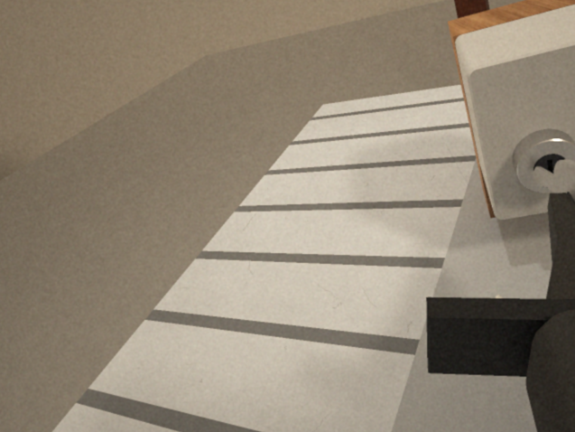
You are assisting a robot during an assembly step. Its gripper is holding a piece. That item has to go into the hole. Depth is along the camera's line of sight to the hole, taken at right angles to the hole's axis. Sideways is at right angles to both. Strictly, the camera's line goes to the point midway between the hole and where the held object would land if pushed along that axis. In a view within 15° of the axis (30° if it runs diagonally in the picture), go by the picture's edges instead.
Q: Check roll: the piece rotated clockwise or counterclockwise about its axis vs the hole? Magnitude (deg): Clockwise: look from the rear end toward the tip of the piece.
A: Clockwise, 12°
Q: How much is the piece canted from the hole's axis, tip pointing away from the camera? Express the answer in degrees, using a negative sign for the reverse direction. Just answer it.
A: +15
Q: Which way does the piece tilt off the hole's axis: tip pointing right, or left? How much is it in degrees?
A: Left, 15°
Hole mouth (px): [550, 167]
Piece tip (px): [535, 174]
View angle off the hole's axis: 38°
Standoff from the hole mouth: 3.0 mm
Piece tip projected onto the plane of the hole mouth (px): [533, 170]
